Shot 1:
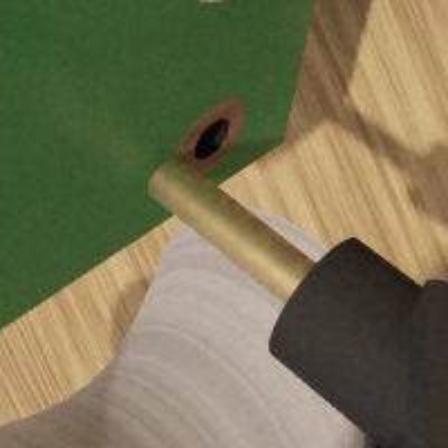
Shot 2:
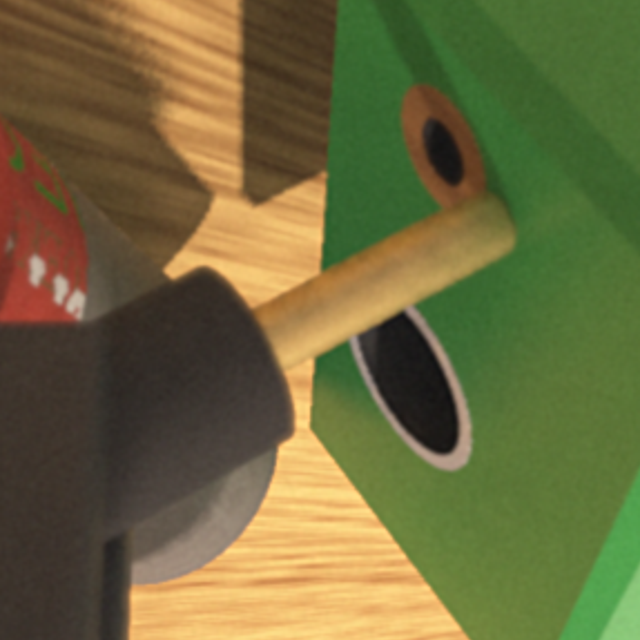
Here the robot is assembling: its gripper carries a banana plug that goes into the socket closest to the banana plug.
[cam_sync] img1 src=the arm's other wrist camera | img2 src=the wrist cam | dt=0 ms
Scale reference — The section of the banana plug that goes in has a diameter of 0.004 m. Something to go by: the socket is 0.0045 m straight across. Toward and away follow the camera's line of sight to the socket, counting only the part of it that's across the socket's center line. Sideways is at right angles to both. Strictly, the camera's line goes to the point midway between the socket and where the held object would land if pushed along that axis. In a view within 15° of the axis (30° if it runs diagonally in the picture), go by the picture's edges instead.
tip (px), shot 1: [161, 173]
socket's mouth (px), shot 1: [212, 138]
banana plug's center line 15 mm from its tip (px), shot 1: [288, 273]
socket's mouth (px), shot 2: [443, 152]
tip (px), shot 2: [501, 217]
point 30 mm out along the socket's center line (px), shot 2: [5, 375]
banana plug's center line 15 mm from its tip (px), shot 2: [287, 330]
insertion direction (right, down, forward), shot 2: [0.85, -0.48, 0.23]
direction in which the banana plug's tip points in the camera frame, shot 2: [0.85, -0.48, 0.23]
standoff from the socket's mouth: 0.1 mm
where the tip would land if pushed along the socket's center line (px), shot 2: [503, 216]
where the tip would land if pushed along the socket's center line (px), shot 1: [160, 172]
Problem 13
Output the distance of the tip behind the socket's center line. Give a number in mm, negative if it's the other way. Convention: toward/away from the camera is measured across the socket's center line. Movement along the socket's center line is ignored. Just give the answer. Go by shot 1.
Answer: -3.5
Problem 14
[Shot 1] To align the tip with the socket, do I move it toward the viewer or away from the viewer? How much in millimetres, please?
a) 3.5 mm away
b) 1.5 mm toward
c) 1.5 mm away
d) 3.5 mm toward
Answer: a
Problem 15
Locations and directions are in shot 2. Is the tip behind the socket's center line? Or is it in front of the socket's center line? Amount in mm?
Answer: in front, 3.4 mm
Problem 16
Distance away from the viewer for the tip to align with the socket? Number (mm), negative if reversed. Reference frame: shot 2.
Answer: 3.4
